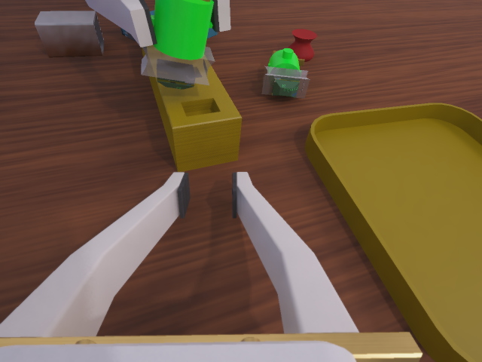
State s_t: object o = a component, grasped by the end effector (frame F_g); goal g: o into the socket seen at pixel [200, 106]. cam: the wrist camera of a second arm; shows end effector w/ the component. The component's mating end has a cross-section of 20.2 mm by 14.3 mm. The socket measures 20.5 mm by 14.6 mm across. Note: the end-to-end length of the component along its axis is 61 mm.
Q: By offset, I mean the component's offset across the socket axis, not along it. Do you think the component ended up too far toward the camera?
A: No

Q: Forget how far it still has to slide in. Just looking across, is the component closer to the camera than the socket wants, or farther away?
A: farther away

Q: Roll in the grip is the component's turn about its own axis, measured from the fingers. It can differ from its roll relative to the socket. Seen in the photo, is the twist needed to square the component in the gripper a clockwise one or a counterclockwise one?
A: It's a counterclockwise twist.

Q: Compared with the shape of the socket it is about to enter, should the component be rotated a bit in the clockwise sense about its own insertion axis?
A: No

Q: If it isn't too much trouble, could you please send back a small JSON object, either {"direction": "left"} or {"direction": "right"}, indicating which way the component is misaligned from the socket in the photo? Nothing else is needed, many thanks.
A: {"direction": "left"}

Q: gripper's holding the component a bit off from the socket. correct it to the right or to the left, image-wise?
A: to the right

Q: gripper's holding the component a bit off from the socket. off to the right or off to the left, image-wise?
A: to the left

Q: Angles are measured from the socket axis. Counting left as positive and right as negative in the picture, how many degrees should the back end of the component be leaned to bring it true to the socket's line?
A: 12°

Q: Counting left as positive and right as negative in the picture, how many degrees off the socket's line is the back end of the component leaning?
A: -12°

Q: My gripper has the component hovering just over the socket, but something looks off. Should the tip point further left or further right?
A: Further right.
